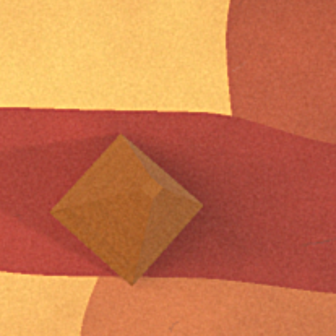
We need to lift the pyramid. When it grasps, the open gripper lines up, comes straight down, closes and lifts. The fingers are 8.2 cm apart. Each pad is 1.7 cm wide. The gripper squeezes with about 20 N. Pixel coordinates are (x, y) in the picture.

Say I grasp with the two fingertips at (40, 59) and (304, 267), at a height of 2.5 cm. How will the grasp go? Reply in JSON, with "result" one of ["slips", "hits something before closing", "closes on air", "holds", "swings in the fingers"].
{"result": "holds"}
